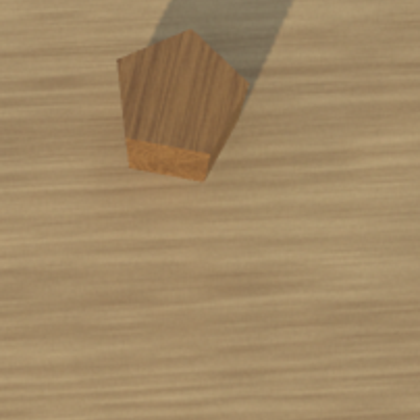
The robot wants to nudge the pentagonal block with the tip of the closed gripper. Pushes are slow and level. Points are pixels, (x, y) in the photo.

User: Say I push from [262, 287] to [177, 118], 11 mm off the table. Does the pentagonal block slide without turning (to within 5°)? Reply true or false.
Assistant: true
